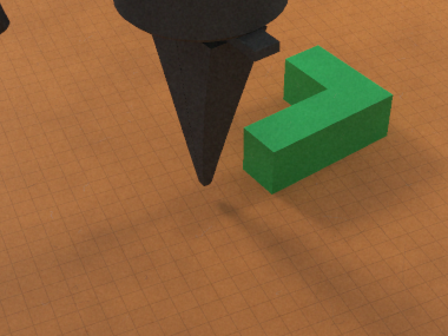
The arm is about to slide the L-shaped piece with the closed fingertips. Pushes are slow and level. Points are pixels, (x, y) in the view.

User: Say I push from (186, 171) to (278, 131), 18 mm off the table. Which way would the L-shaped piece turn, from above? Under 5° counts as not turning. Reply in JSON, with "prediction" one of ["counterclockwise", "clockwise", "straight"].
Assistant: {"prediction": "straight"}

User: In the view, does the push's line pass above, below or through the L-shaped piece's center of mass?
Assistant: Through it

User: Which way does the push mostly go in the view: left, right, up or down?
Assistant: right
